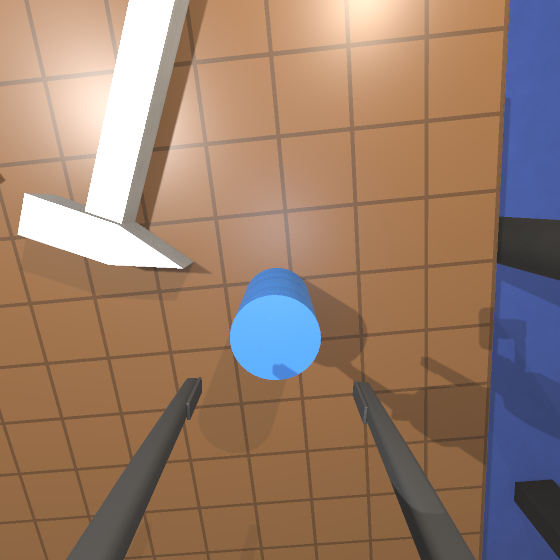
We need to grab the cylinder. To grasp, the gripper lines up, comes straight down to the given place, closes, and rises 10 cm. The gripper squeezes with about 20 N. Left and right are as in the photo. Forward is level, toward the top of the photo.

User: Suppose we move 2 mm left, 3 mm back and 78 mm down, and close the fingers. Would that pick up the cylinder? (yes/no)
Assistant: yes
